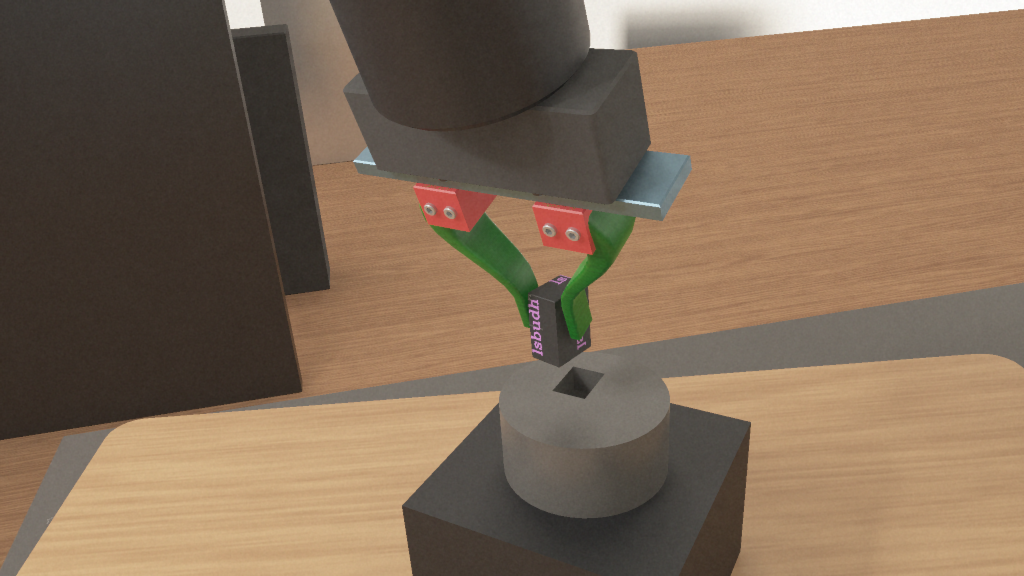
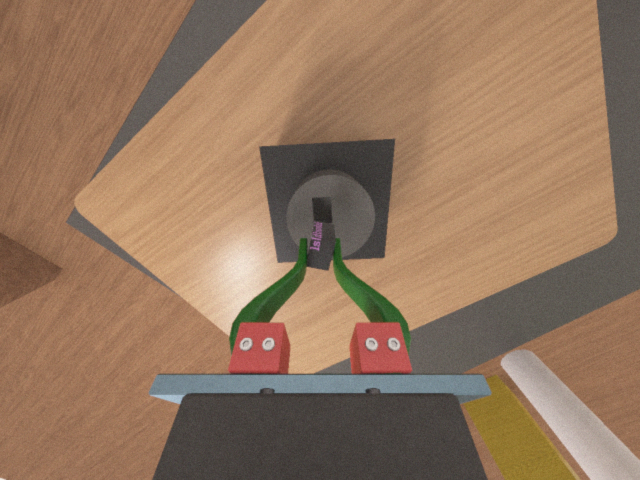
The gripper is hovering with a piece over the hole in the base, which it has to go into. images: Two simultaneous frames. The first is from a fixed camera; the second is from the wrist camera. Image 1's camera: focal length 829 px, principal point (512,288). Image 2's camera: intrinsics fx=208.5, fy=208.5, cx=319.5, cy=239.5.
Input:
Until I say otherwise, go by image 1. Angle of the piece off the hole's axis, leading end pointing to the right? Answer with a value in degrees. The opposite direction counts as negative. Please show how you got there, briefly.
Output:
Leading end at (562,352)
20 mm back along its center line: (558,305)
If it were straight, that would be at (560,305)
The difference has a component of 1.4 px to the left
At about 2.71 px/mm, that's 1.4 / 2.71 = 0.5 mm
Its back end leans asin(0.5 / 20) = 1° that way, so its leading end points to the right
So: 1
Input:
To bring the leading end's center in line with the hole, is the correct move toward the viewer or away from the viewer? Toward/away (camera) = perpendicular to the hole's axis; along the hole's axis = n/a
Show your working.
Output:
Image 1: leading end at (562,352), hole at (578,382)
Image 2: leading end at (321,235), hole at (322,210)
Let g be the gap along the axis, d the offset away from image 1's camera, and s the offset to the right in image 1
s ≈ -6.2 mm
In image 1 it looks 11.5 mm out along the axis: 0.84 g + 0.55 d + 0.01 s = 11.5
In image 2 it looks 16.3 mm out along the axis: 0.29 g - 0.86 d - 0.43 s = 16.3
Solving: g = 19.8 mm, d = -9.2 mm
So: away
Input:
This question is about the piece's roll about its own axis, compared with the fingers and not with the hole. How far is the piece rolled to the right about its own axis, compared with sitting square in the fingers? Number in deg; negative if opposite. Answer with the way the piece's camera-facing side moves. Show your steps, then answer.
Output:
Across its leading end, its midline runs from (548,347) to (575,357)
Square in the fingers, that would run from (546,348) to (577,355)
So it's rolled about 11° to the left
So: -11
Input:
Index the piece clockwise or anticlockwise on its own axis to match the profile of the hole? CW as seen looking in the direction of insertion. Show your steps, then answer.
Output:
Across its leading end, its midline runs from (548,347) to (575,357)
Matched to the hole, that would run from (546,349) to (577,355)
So it's rolled about 14° clockwise
So: anticlockwise
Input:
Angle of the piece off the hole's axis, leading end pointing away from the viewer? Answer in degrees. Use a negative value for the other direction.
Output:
-1
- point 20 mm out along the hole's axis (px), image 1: (577,338)
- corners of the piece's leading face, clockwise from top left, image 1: (532,357), (564,337), (591,346), (559,368)
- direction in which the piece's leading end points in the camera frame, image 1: [0.09, 0.90, 0.43]
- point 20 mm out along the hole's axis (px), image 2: (322,219)
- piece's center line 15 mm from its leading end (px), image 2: (320,245)
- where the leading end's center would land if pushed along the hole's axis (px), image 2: (321,224)
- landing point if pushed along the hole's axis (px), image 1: (563,395)
